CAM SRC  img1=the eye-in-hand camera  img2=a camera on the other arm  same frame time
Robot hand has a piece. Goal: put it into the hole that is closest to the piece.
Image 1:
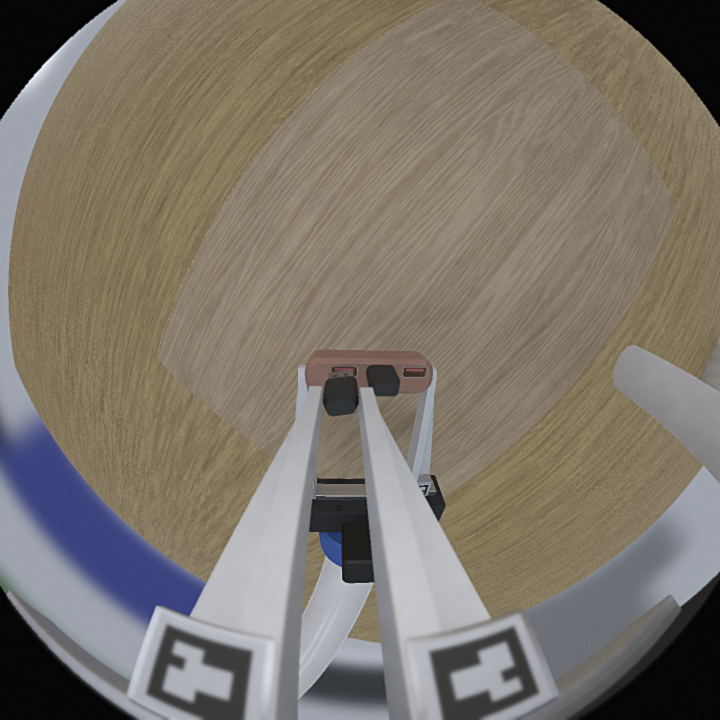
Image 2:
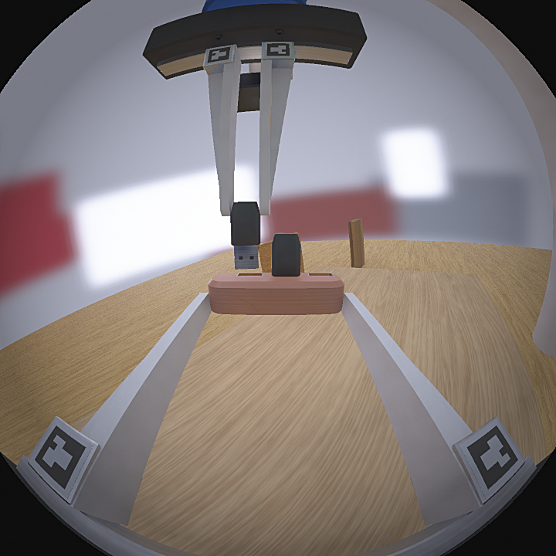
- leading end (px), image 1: [341, 375]
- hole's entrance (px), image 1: [344, 371]
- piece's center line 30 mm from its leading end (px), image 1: [340, 404]
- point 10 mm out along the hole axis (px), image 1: [344, 379]
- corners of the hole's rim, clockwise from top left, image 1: [332, 366], [357, 367], [356, 376], [332, 376]
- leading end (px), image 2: [246, 267]
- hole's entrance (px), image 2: [249, 274]
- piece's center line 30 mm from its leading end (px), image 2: [245, 208]
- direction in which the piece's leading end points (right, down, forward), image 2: [0.00, 0.96, 0.27]
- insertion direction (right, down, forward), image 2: [0.00, 0.96, 0.27]
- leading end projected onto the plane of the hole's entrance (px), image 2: [246, 275]
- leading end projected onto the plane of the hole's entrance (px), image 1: [341, 372]

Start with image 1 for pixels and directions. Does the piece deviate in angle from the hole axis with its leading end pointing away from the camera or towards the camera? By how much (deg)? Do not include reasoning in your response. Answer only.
0°

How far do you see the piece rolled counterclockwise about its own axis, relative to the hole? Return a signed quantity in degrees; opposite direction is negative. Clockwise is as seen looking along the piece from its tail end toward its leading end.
9

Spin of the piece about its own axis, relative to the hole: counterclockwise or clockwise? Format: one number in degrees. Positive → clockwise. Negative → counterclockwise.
-9

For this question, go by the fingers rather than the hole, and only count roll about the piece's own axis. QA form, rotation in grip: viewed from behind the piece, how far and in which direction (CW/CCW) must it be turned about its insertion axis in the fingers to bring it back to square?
10° CW
